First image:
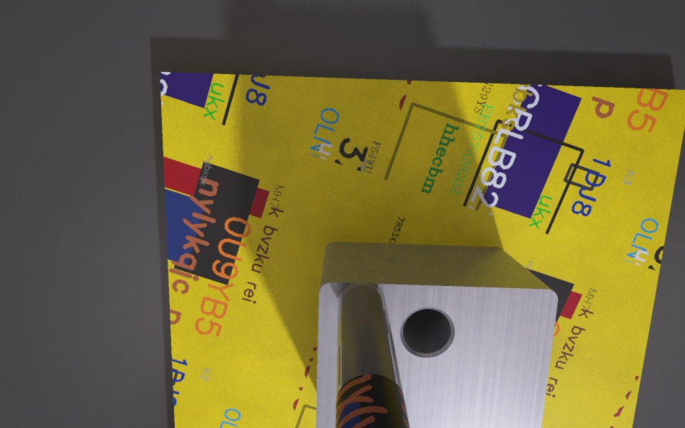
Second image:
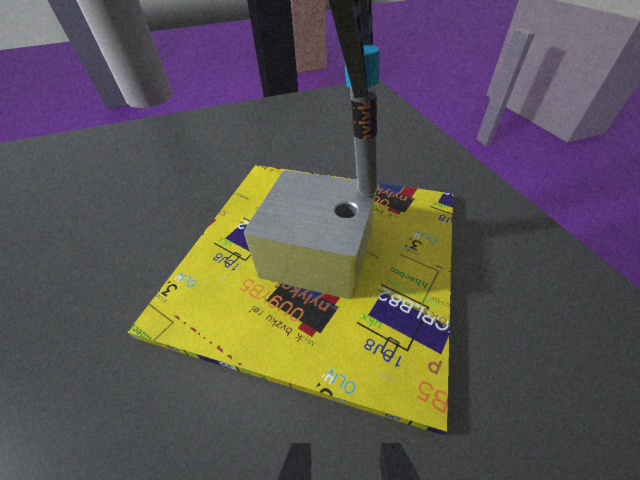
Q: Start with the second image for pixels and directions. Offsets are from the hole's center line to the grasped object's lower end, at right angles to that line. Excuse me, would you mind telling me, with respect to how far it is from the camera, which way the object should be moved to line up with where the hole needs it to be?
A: Nearer the camera
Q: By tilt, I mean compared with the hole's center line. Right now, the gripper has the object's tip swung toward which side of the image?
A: Right
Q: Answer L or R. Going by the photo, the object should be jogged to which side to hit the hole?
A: L
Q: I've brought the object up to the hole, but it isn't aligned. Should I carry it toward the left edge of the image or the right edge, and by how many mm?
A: The left edge, 13 mm
